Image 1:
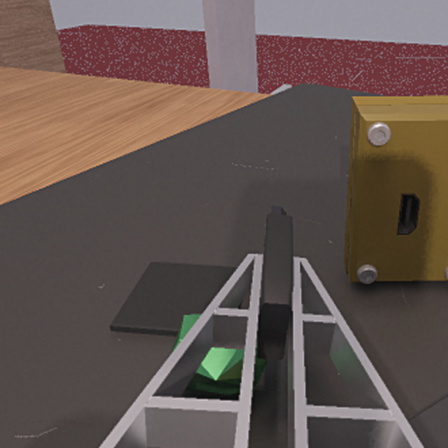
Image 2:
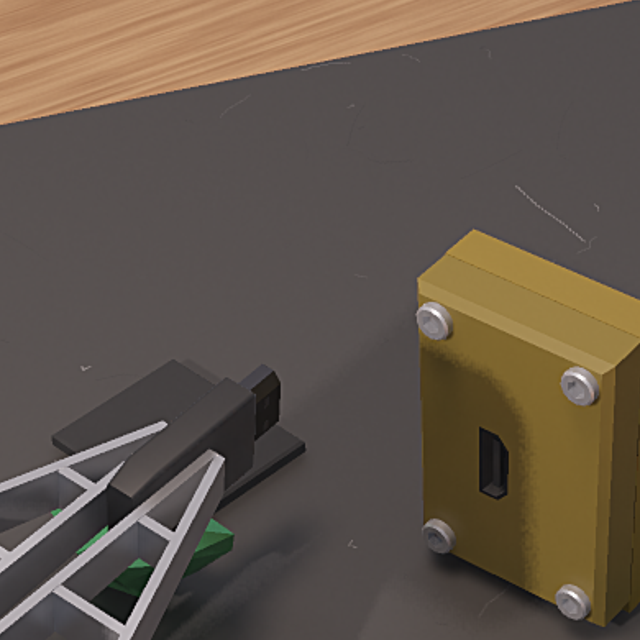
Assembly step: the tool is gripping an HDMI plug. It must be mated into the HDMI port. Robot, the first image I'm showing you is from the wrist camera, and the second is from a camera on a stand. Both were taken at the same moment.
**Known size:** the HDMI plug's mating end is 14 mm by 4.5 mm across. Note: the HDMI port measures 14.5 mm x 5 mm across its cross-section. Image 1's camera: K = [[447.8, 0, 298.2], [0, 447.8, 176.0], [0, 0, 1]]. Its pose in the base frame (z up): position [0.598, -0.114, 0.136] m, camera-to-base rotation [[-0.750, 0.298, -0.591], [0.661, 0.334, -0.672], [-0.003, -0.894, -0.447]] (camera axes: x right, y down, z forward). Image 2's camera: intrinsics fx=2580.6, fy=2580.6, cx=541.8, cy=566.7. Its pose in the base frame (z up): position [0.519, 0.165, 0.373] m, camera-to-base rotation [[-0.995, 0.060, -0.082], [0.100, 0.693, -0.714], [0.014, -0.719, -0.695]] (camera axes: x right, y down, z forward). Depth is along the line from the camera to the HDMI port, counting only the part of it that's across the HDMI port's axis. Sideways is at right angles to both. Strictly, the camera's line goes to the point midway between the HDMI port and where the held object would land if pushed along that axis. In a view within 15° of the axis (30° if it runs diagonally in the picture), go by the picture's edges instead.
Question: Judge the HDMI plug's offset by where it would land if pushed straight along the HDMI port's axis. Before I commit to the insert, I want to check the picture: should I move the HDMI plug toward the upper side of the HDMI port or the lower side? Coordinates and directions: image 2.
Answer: Move it toward the lower side in the picture.
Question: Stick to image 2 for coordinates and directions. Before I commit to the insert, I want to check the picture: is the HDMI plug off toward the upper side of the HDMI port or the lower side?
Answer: It's off toward the upper side in the picture.
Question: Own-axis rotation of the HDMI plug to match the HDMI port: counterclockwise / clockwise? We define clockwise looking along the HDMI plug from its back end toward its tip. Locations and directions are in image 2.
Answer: counterclockwise
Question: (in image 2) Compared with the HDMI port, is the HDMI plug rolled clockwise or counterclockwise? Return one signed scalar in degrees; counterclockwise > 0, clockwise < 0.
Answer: -7
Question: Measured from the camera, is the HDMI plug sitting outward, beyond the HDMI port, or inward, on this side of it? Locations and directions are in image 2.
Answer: Outward
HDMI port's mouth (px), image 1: x=408, y=214
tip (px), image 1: x=277, y=226
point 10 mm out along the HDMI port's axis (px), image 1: x=416, y=231
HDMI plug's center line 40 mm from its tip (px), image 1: x=273, y=324
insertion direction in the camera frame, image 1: [-0.02, -0.45, 0.89]
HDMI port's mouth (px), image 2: x=493, y=466
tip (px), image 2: x=271, y=395
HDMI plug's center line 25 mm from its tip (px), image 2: x=184, y=469
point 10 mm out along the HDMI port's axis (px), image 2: x=461, y=496
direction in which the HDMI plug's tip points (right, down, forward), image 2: [0.57, -0.57, 0.60]
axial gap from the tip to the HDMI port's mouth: 11.0 mm
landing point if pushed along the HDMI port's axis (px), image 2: x=308, y=364
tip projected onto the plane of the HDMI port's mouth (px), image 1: x=278, y=207
